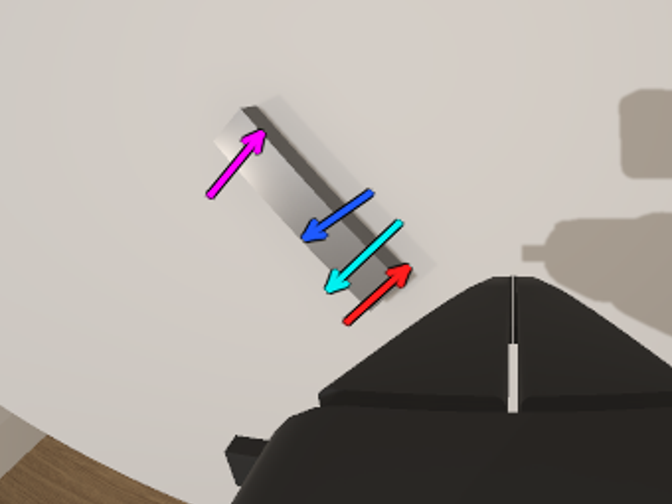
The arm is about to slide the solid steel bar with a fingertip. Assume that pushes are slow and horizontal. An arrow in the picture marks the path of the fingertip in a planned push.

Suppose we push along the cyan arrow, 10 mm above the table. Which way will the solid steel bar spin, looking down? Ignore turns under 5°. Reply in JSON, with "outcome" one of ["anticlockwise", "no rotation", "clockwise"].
{"outcome": "clockwise"}
